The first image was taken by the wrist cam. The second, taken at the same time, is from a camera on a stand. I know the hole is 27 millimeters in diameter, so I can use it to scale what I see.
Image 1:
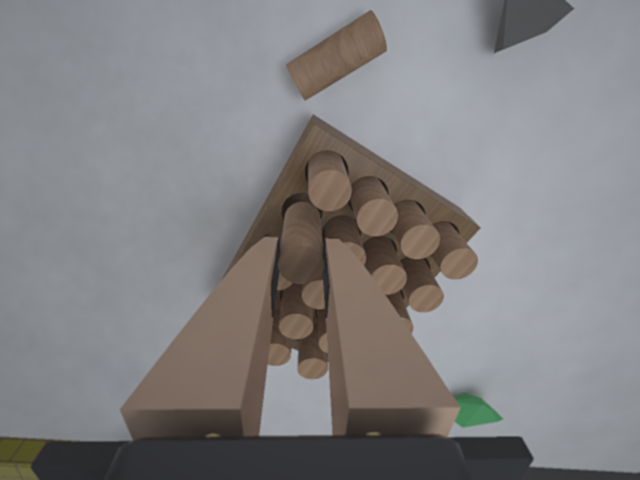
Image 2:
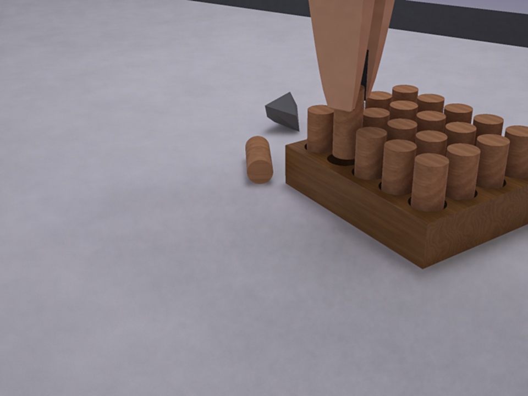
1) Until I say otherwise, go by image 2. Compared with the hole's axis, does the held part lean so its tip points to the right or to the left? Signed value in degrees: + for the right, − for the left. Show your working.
Tip at (346, 153)
30 mm back along its center line: (348, 118)
If it were straight, that would be at (348, 118)
The difference has a component of 0.0 px to the right
At about 1.3 px/mm, that's 0.0 / 1.3 = 0.0 mm
Its back end leans asin(0.0 / 30) = 0° that way
Answer: 0
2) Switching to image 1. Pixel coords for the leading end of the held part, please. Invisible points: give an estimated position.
(302, 218)
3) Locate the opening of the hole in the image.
(302, 212)
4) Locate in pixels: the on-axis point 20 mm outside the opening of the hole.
(301, 226)
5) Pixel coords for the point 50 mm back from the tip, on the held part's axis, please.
(301, 260)
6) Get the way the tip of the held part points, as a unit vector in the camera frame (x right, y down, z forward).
[-0.04, -0.49, 0.87]
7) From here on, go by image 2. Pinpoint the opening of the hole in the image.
(343, 159)
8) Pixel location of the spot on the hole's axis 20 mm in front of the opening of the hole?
(344, 135)
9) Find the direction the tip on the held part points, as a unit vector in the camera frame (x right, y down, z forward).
[0.01, 0.89, 0.46]
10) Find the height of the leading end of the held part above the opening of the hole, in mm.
4.8 mm
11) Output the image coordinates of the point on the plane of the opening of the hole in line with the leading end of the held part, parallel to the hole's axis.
(346, 159)
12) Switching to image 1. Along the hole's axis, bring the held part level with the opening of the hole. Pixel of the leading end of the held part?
(302, 215)
